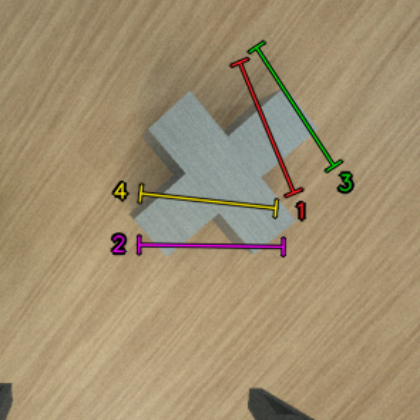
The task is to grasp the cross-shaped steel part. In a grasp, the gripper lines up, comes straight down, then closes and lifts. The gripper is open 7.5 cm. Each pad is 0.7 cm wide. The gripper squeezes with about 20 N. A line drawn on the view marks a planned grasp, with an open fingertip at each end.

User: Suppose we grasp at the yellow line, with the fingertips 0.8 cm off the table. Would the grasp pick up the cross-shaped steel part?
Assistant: Yes.
